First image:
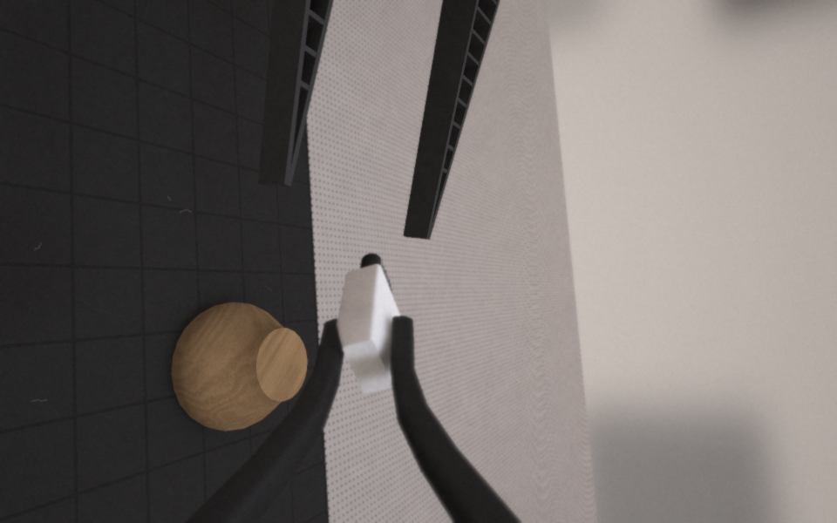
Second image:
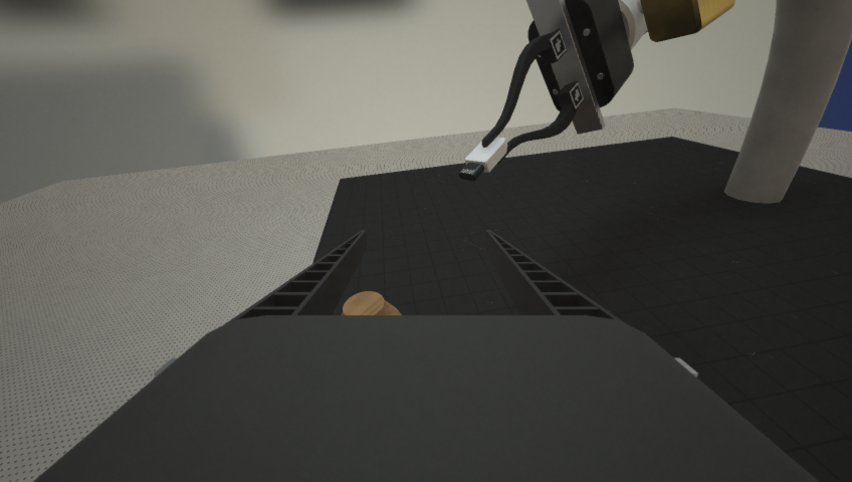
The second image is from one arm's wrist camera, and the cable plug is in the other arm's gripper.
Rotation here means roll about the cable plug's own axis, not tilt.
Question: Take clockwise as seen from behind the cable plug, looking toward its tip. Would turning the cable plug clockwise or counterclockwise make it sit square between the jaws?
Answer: clockwise
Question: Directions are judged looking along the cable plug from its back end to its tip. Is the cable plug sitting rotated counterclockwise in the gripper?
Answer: yes
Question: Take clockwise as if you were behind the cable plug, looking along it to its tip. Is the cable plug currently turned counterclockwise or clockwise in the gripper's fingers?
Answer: counterclockwise
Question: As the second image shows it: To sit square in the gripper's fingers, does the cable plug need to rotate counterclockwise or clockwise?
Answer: counterclockwise
